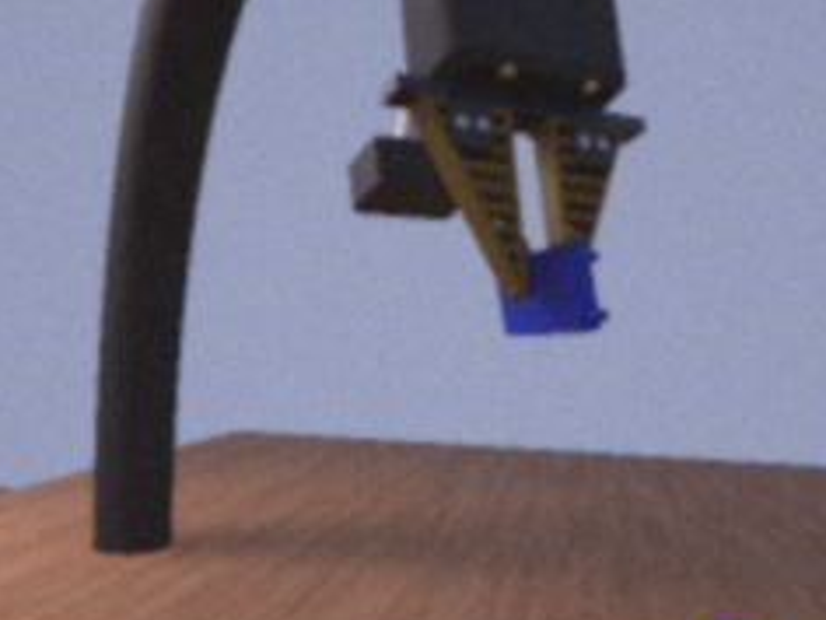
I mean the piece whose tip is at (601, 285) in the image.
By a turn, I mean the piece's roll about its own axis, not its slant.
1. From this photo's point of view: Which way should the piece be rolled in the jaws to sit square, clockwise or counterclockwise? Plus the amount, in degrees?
Clockwise, 14 deg
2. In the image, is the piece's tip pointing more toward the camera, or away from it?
Toward
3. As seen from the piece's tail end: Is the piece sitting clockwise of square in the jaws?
Yes
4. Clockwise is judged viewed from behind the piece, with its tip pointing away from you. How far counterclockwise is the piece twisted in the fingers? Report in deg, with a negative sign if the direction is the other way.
-14
